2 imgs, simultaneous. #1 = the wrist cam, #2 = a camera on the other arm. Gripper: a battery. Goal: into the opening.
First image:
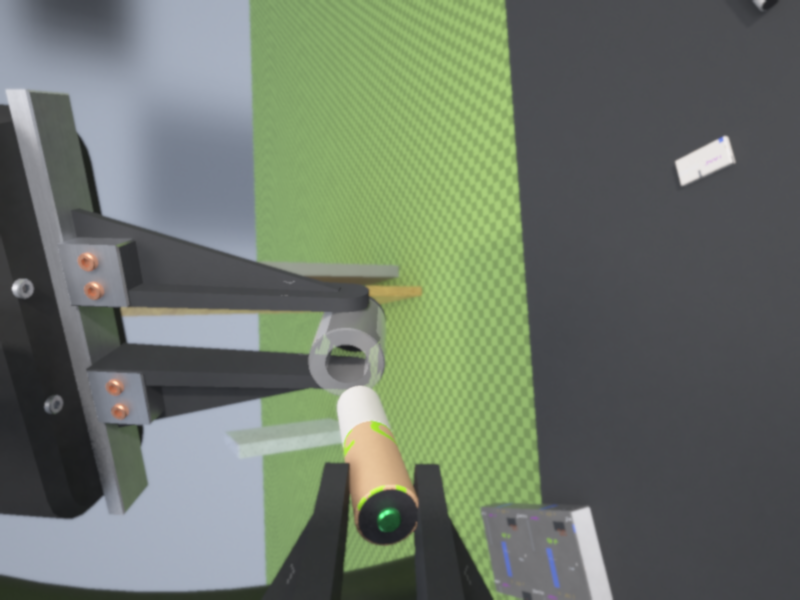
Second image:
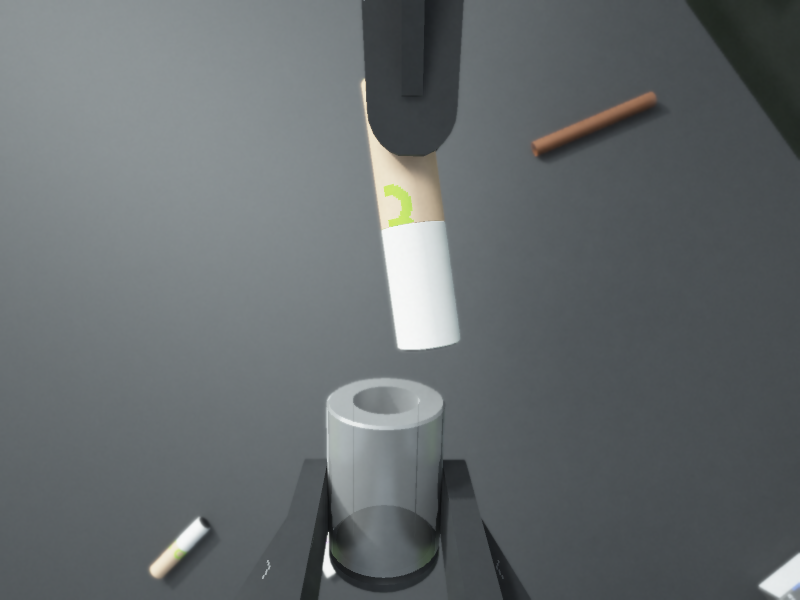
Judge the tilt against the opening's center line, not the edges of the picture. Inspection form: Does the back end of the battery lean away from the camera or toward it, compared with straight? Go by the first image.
The back end leans 10° toward the camera.
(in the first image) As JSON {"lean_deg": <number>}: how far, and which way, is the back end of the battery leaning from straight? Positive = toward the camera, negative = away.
{"lean_deg": 10}
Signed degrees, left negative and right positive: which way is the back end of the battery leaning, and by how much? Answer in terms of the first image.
+8°
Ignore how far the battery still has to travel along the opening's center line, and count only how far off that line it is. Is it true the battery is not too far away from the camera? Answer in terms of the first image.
No
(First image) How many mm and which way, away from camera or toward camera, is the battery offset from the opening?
6.5 mm away from the camera.
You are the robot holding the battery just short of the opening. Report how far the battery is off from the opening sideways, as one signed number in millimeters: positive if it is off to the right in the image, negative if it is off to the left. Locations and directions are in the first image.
+4.5 mm
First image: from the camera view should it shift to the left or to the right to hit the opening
to the left
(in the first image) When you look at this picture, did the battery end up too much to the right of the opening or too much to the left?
right
